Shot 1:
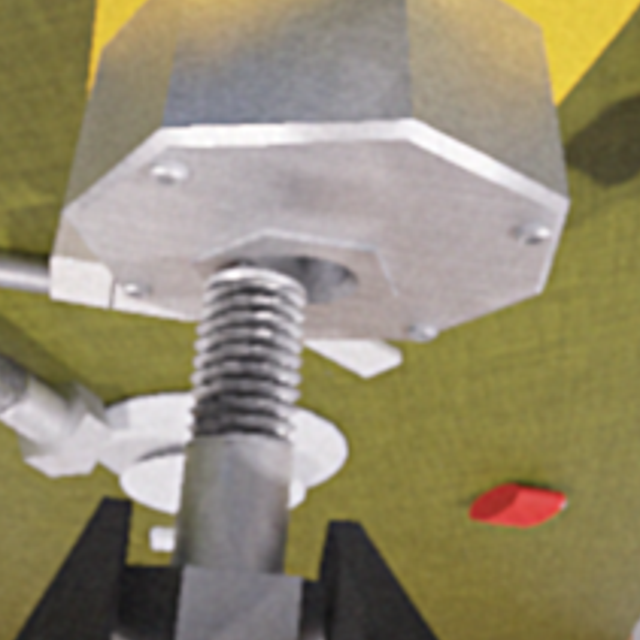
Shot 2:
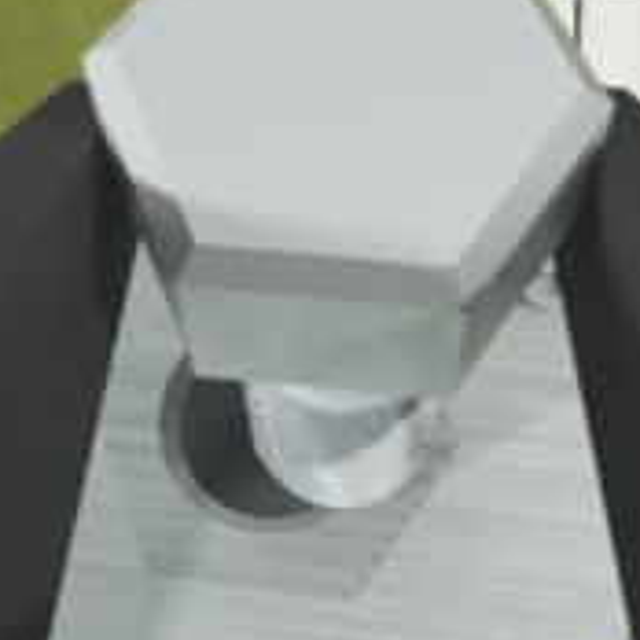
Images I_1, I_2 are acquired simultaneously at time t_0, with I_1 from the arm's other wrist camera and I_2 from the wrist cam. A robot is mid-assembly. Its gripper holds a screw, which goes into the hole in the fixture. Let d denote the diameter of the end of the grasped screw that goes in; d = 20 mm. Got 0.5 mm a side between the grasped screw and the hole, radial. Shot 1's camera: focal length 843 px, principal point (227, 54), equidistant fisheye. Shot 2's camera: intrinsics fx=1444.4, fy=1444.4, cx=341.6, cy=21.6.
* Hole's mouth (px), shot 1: (294, 281)
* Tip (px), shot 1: (254, 288)
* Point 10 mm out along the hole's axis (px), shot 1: (291, 329)
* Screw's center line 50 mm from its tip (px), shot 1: (229, 547)
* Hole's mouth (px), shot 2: (272, 416)
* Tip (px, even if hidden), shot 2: (342, 418)
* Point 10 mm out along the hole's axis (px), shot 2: (268, 386)
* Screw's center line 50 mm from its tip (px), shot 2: (344, 219)
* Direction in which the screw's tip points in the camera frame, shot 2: [0.00, 0.55, 0.84]
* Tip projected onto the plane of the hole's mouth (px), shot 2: (342, 426)
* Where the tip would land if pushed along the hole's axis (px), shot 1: (255, 275)
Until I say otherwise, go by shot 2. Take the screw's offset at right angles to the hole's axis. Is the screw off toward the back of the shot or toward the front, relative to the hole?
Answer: Toward the front
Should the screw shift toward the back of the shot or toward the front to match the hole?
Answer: Toward the back
